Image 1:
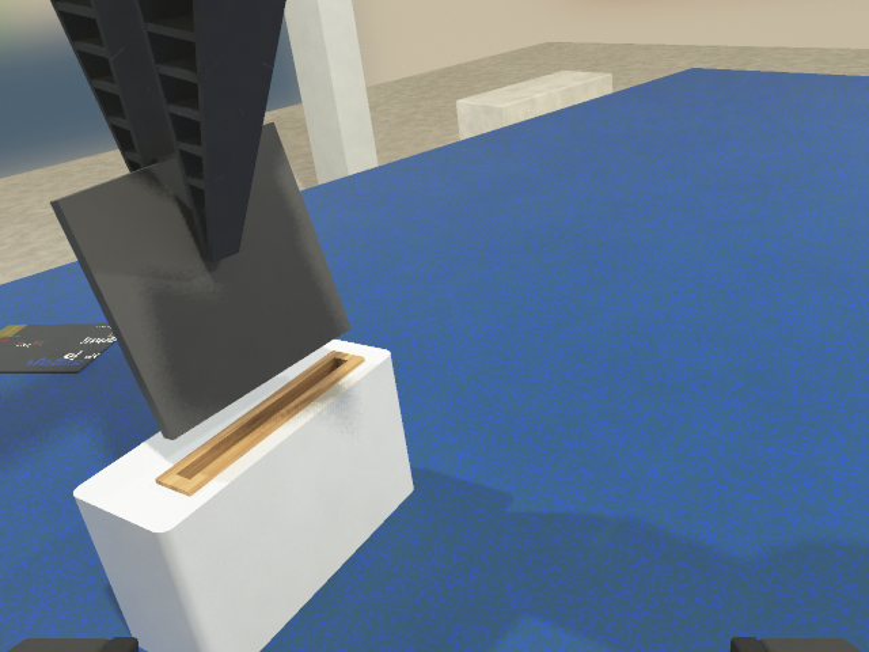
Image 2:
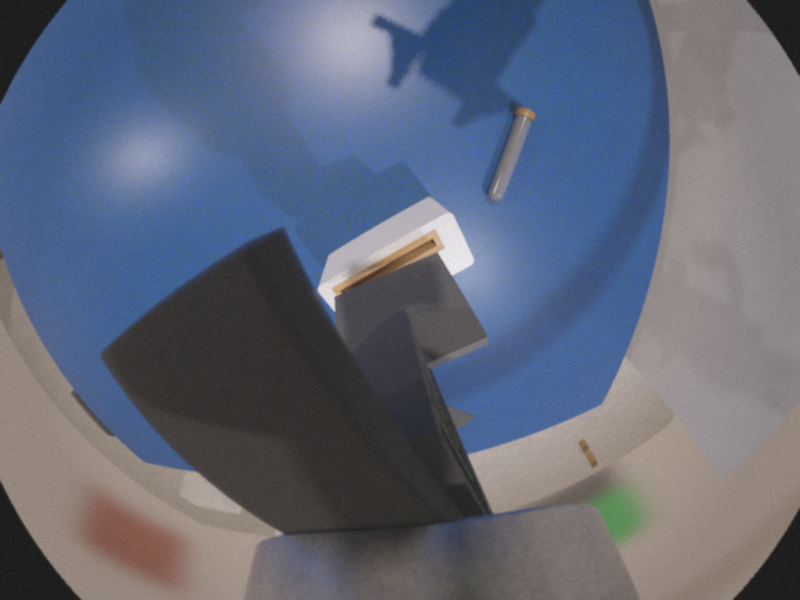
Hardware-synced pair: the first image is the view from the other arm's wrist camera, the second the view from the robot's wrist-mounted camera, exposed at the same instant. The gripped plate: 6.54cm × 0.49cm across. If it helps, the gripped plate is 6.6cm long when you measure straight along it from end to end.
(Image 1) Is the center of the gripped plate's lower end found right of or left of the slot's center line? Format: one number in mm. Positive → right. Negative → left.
1.1

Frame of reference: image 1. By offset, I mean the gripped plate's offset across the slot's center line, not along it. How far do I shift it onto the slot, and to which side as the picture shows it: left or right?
1.1 mm to the left

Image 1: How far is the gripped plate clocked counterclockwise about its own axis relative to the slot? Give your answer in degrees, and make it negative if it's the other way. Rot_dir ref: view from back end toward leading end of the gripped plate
-7

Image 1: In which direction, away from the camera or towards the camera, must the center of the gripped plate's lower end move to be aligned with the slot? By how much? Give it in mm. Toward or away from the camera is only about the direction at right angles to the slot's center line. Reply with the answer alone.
towards, 0.8 mm

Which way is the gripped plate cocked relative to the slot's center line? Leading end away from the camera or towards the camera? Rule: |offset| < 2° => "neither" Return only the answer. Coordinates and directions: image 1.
towards

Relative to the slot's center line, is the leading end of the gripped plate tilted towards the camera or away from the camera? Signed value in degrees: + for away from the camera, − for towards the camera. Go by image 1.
-10

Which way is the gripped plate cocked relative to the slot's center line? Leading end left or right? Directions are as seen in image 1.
right

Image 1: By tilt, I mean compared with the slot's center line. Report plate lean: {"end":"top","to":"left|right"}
{"end":"top","to":"left"}
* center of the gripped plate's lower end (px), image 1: [265, 379]
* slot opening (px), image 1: [270, 411]
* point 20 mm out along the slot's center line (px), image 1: [254, 351]
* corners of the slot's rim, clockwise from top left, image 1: [175, 474], [334, 357], [348, 360], [189, 479]
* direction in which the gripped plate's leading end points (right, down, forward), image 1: [0.30, 0.90, 0.32]
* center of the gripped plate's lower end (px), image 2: [386, 277]
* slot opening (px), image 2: [387, 268]
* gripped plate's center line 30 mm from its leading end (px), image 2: [397, 312]
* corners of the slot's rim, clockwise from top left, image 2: [339, 291], [433, 238], [437, 246], [344, 297]
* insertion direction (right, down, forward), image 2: [-0.13, -0.48, 0.87]
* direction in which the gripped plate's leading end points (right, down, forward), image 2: [-0.23, -0.63, 0.74]
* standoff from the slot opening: 10.3 mm
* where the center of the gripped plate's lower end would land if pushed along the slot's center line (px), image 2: [385, 269]
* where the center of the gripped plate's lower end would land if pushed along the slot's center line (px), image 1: [273, 409]

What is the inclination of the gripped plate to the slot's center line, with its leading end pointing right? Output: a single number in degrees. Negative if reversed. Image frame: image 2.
-5

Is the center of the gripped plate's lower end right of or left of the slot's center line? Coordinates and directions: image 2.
left

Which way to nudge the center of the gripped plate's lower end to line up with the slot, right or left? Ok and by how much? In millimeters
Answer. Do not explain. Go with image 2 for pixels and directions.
right, 1.3 mm
